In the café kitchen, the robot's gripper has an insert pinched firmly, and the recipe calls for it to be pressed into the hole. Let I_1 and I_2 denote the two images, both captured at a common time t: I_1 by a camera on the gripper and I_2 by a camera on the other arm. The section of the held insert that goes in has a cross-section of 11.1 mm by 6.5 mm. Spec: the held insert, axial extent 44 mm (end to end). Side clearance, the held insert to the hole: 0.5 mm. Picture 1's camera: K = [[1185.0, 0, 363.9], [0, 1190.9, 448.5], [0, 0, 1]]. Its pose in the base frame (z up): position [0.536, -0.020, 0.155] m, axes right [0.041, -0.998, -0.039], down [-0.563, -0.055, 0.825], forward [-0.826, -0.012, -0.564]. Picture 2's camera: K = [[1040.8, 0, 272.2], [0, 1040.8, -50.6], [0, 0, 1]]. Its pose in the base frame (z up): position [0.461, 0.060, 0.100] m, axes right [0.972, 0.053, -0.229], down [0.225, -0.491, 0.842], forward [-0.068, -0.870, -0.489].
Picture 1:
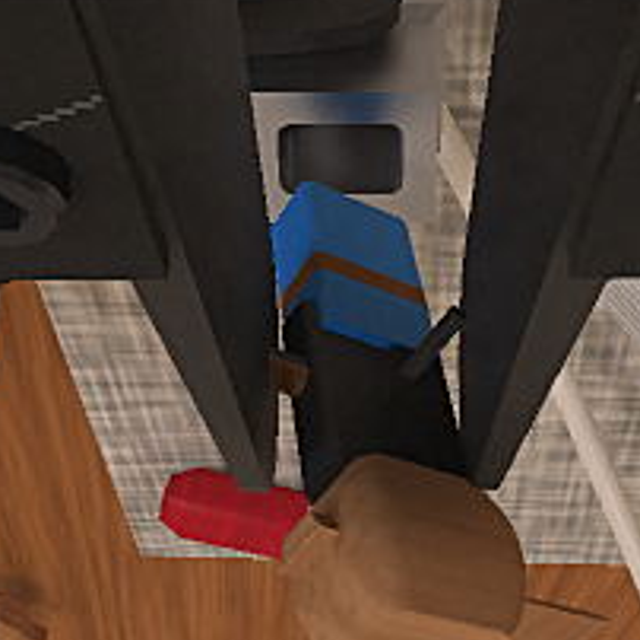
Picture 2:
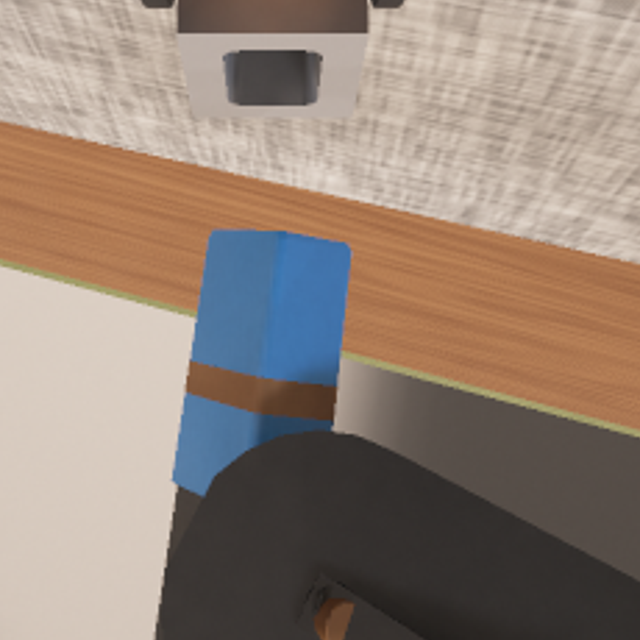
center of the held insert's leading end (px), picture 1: (338, 225)
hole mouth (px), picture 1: (340, 160)
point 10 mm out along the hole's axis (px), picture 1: (338, 215)
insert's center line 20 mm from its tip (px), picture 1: (371, 390)
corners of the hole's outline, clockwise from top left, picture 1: (276, 124), (404, 124), (402, 194), (280, 195)
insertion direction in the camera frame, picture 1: [0.00, -0.67, 0.74]
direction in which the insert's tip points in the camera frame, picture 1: [-0.14, -0.76, 0.63]
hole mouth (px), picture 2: (272, 79)
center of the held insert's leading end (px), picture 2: (278, 236)
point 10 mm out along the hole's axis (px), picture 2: (272, 205)
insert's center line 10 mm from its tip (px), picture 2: (259, 381)
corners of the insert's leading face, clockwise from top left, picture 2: (209, 230), (280, 230), (353, 244), (276, 242)
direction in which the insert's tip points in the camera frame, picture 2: [0.14, -0.93, 0.33]
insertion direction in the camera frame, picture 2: [0.00, -0.88, 0.47]
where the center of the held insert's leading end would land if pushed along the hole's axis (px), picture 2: (278, 80)
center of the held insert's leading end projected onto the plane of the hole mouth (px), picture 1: (340, 156)
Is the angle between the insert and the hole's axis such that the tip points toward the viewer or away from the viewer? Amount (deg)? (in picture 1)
toward, 7°
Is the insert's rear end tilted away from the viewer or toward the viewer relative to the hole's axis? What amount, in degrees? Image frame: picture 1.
away, 7°
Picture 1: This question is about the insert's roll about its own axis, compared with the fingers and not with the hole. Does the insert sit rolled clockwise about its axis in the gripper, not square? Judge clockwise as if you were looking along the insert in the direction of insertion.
yes
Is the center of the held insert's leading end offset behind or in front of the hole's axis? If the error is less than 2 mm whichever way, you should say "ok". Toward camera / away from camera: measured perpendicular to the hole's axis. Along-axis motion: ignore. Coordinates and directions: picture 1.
ok
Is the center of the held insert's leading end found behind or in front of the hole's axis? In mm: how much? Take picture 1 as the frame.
in front, 0.4 mm
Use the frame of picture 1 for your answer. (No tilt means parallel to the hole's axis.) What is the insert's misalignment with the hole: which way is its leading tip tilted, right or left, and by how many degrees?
Left, 9 degrees
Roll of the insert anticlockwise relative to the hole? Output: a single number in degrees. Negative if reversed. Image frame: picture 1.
-32
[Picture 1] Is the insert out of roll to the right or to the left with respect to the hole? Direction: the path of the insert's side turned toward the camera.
right
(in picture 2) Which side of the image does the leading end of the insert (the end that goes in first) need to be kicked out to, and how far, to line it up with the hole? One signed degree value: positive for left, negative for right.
8°
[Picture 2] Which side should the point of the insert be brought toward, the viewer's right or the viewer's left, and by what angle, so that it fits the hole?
The viewer's left, 8°
